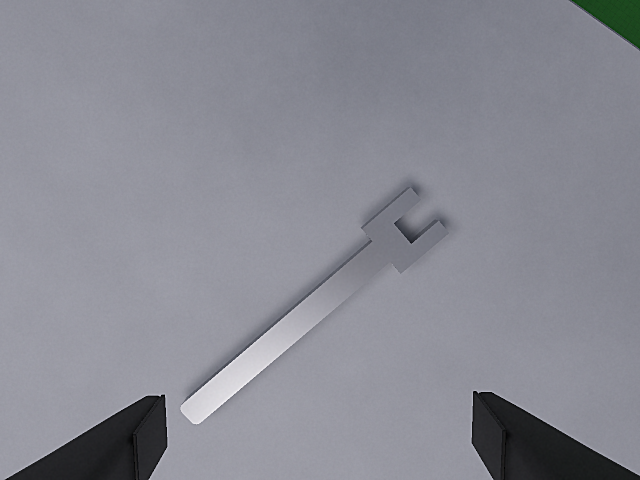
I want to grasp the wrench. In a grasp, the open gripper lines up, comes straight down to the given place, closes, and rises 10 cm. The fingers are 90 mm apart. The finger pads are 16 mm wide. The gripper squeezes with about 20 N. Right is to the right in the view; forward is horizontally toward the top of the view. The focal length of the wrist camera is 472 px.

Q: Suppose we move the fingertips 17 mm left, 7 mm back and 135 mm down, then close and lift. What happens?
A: It's held firmly, and lifts cleanly.

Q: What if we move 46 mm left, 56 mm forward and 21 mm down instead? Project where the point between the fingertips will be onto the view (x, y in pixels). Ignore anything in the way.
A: (176, 222)

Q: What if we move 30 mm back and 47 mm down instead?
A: (319, 431)

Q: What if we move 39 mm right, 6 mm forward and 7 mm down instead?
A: (446, 389)

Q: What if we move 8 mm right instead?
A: (345, 418)

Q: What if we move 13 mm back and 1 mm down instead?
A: (319, 456)

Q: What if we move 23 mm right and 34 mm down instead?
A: (382, 372)
